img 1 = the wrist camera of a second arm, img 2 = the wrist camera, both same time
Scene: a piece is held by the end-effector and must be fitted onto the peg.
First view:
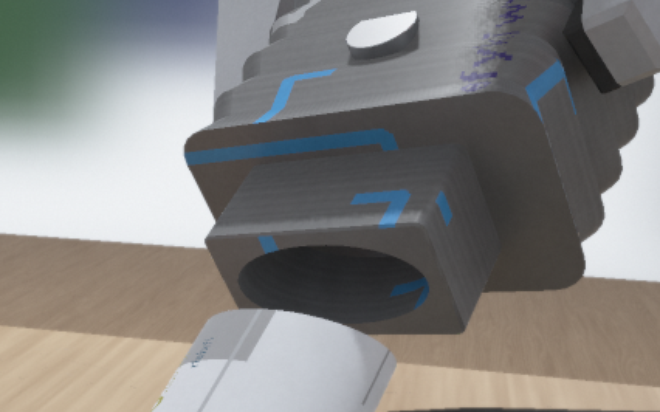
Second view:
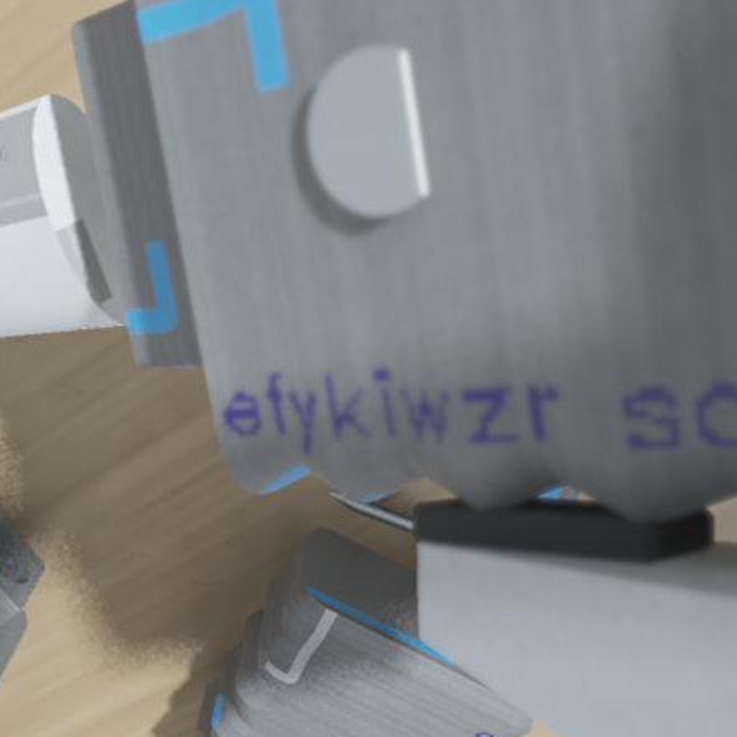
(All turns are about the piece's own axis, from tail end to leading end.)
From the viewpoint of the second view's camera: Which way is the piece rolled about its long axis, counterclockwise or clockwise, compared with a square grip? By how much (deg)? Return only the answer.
Counterclockwise, 15°
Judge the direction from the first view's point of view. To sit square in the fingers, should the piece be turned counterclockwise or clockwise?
Counterclockwise
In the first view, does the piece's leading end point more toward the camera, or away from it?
Toward
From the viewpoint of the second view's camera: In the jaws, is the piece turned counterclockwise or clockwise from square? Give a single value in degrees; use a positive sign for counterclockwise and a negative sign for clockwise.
15
